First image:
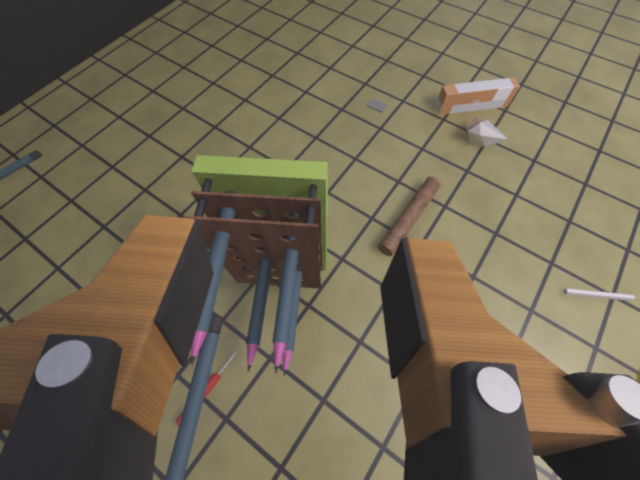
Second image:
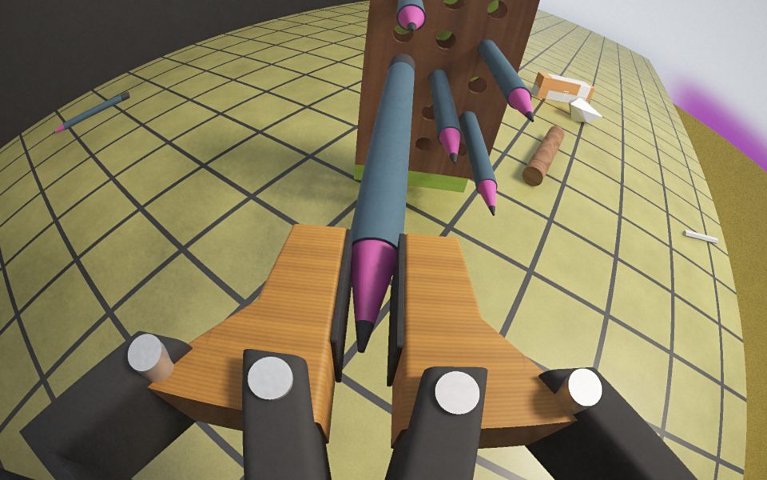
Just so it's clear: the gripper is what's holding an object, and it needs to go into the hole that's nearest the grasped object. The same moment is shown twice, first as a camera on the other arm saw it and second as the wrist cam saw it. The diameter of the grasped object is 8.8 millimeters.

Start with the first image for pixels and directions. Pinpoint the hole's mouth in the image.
(231, 248)

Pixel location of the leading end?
(216, 316)

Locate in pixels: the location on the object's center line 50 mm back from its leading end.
(192, 409)

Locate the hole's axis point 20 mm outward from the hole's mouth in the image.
(225, 276)

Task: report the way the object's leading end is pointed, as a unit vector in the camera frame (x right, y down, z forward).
[0.12, -0.90, 0.42]

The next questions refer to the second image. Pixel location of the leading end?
(402, 64)

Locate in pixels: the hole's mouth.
(403, 33)

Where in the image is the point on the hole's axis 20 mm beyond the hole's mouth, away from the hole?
(402, 45)

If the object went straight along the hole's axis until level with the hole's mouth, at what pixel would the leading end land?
(403, 33)

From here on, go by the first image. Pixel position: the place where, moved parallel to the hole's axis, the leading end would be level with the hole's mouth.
(231, 248)

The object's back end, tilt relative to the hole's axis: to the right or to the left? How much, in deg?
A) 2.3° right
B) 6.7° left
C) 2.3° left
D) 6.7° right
C

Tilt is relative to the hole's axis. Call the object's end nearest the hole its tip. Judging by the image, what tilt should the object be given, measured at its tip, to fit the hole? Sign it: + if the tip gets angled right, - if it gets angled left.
-2.3°

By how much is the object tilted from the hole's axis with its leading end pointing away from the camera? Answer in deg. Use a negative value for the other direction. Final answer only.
-0.8

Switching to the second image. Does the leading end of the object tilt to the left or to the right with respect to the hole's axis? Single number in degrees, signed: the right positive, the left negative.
2.4

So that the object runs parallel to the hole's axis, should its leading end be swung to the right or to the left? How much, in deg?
left, 2.4°
